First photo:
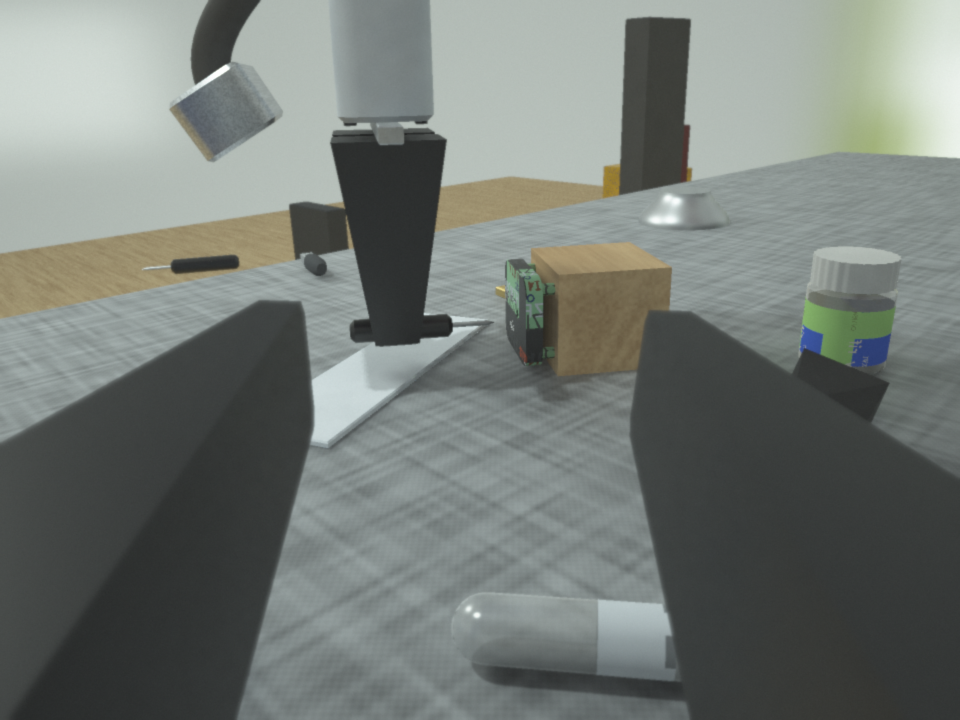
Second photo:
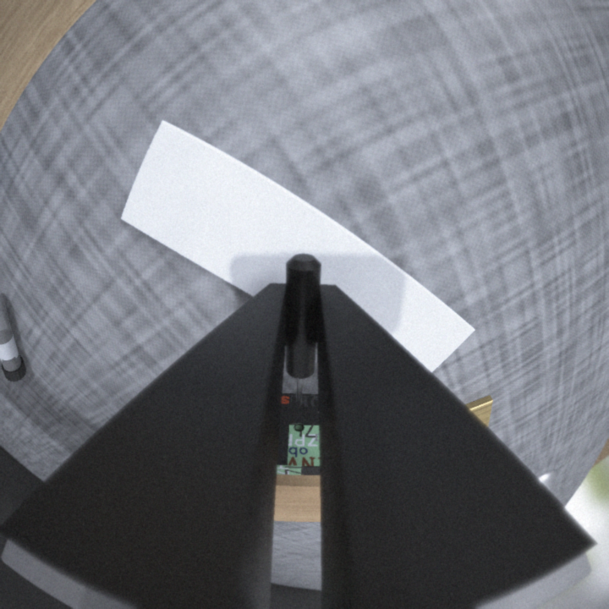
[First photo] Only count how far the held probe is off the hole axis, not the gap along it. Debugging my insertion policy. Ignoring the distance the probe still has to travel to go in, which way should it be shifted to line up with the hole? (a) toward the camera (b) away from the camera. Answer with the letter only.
a
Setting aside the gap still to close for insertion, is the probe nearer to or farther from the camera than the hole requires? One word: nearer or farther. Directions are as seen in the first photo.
farther
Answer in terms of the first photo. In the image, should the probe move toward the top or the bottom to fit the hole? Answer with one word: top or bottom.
top
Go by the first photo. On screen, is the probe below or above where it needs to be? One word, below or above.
below
